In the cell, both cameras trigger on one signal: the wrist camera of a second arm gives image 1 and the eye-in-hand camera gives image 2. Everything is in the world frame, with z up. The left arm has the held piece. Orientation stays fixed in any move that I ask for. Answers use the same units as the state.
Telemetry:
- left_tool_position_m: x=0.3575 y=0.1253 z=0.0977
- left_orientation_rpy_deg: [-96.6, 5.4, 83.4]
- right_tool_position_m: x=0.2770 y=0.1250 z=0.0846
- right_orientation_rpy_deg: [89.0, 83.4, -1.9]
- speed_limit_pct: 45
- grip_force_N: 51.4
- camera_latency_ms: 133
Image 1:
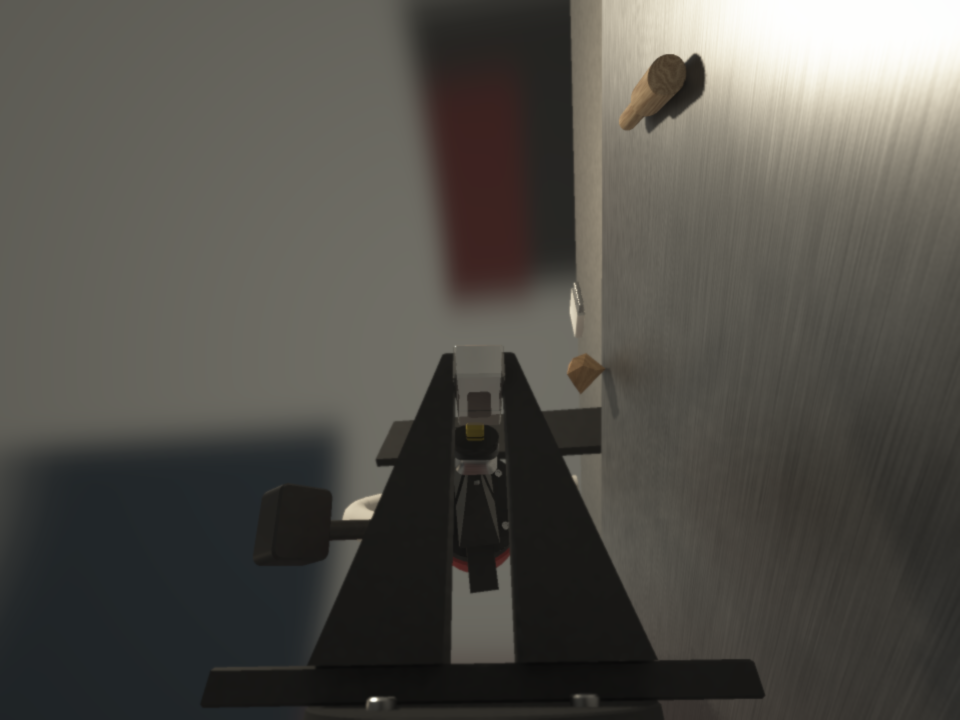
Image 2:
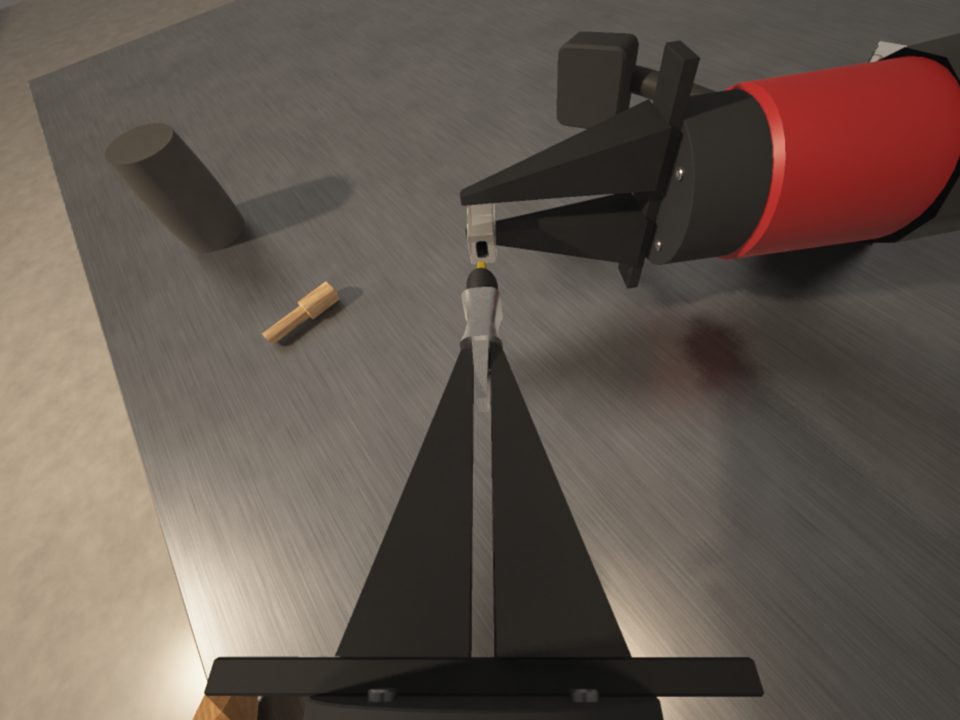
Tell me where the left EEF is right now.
x=0.3575 y=0.1253 z=0.0977
